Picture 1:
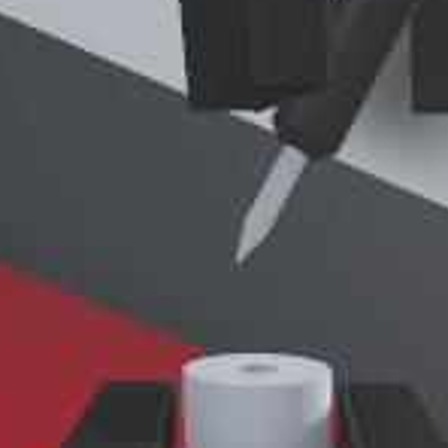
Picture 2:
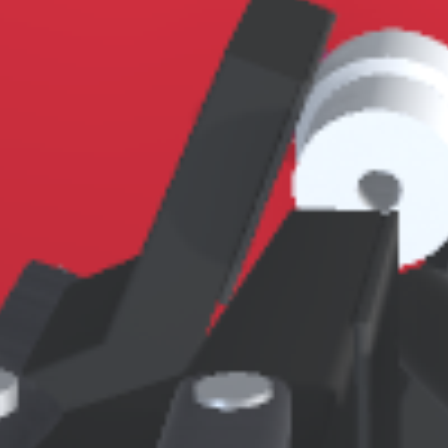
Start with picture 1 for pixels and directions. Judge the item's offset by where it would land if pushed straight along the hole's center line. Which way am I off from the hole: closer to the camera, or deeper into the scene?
Closer to the camera.
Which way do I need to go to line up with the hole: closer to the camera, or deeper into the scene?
Deeper into the scene.
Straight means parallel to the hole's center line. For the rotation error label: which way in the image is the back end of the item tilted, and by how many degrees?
Right, 28°
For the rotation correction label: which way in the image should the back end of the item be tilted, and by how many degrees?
Left, 28°
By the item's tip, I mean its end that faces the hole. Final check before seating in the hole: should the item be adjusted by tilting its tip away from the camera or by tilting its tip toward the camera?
It should be adjusted by tilting its tip 11° away from the camera.
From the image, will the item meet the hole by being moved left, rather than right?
No
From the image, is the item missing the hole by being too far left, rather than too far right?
Yes
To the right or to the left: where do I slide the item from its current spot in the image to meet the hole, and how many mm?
To the right, 3 mm
